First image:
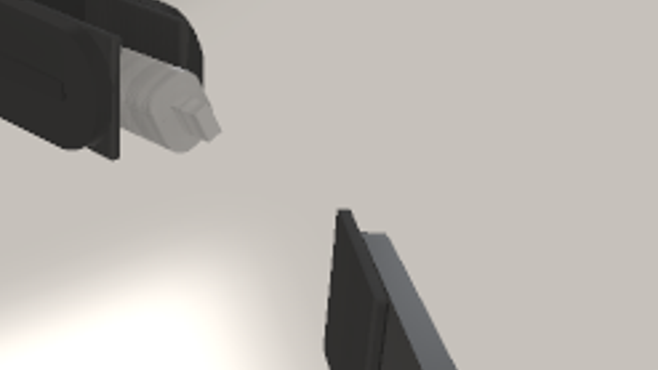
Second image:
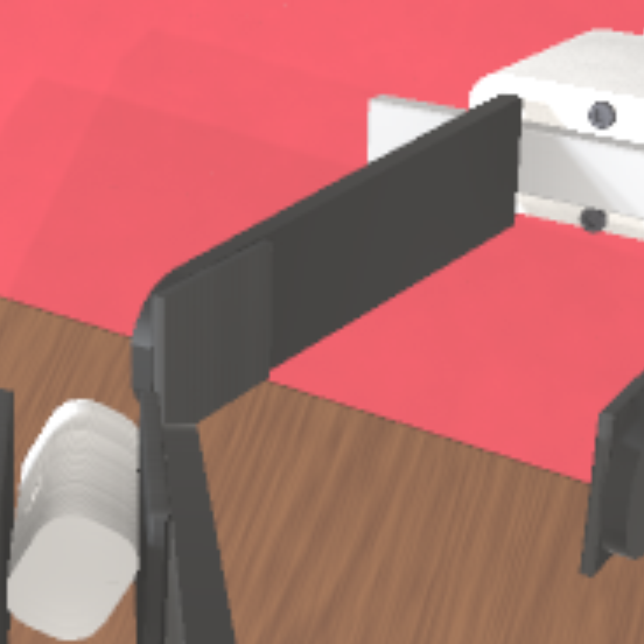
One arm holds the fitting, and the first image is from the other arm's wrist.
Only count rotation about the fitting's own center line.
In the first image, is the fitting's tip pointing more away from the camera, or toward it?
Toward
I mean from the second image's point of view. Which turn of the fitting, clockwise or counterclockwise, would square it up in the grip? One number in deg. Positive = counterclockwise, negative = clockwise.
28
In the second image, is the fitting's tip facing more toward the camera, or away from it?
Away
